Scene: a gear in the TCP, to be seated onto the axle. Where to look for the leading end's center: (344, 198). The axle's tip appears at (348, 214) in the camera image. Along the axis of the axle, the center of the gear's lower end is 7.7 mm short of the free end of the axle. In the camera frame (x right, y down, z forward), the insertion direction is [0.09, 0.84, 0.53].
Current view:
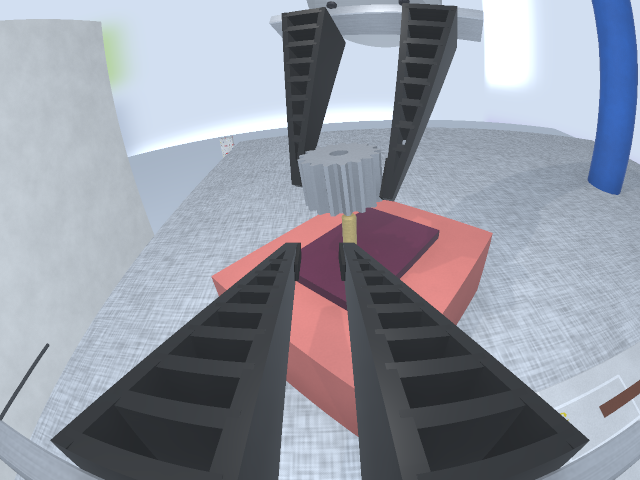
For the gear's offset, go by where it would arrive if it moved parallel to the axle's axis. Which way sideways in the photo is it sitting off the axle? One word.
left
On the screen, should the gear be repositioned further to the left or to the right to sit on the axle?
It should be repositioned further to the right.
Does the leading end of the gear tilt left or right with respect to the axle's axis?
right
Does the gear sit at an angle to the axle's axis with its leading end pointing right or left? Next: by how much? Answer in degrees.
right, 3 deg
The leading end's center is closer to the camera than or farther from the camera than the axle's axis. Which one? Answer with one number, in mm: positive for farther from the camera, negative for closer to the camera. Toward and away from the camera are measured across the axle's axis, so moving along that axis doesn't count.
0
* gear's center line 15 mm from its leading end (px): (340, 163)
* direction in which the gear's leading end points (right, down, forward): [0.14, 0.84, 0.52]
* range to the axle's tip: 12.4 cm
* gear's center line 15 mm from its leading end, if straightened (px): (342, 163)
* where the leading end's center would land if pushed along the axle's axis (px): (345, 214)
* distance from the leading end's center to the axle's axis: 2 mm
